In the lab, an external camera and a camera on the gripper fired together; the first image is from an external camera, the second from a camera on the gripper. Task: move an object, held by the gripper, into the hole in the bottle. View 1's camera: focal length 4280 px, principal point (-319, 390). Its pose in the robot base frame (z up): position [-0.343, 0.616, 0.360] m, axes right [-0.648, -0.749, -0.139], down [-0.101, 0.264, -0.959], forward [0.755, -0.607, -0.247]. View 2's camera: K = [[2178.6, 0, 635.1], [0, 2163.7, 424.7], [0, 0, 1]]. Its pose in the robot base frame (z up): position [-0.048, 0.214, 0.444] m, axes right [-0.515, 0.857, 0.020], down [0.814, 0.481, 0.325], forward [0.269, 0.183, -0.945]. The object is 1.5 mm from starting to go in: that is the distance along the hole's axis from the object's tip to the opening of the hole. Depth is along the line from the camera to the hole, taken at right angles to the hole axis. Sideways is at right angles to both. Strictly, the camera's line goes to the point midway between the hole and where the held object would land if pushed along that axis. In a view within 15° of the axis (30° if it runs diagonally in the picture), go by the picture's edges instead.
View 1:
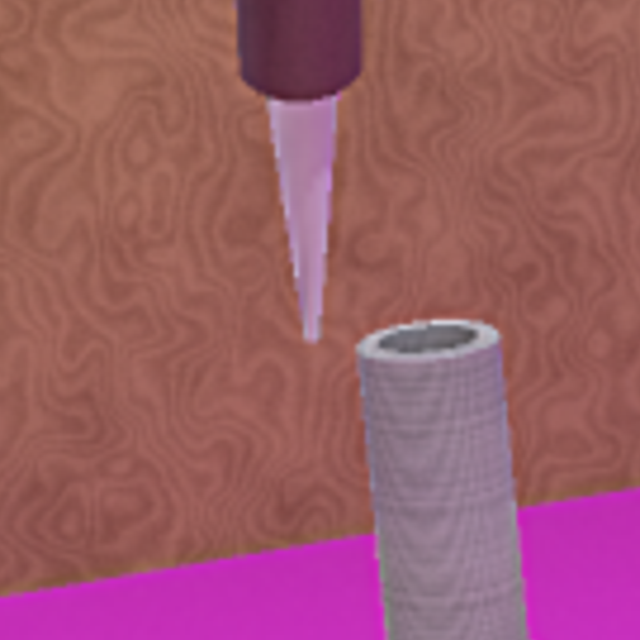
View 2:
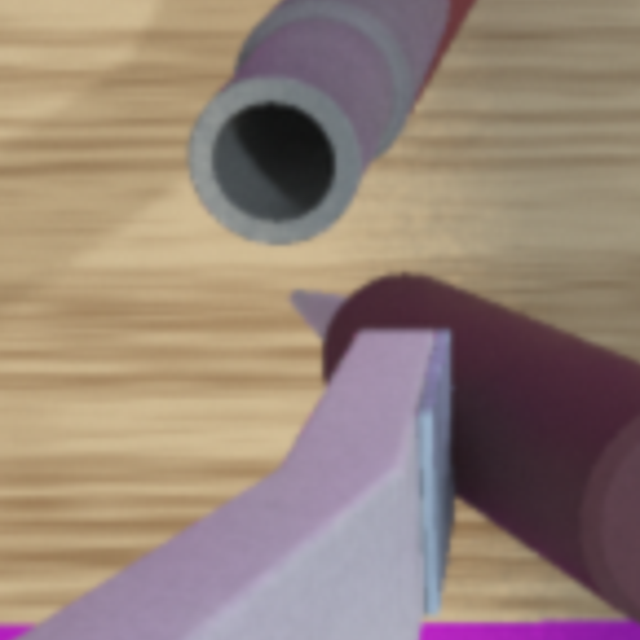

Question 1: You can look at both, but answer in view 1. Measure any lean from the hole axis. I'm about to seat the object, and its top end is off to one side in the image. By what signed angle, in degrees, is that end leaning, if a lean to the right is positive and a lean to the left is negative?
3°

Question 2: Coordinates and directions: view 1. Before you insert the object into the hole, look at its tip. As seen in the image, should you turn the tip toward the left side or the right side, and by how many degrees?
The right side, 3 degrees

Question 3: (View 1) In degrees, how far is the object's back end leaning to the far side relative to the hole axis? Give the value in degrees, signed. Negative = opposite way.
-22
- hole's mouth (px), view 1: (427, 338)
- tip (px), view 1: (312, 337)
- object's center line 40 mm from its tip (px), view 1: (301, 74)
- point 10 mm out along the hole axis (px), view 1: (420, 262)
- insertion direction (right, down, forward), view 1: [0.14, 0.96, 0.25]
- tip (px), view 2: (298, 298)
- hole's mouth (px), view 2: (273, 162)
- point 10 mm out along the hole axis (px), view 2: (260, 183)
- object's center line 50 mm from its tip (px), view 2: (433, 372)
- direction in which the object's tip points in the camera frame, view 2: [-0.37, -0.18, 0.91]
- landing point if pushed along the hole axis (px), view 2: (299, 294)
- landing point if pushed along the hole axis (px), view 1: (313, 349)

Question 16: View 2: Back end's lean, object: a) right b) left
a

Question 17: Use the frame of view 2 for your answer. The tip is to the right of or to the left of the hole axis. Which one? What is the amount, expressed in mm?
right, 9 mm

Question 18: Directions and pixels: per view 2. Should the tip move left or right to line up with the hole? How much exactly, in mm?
left, 9 mm
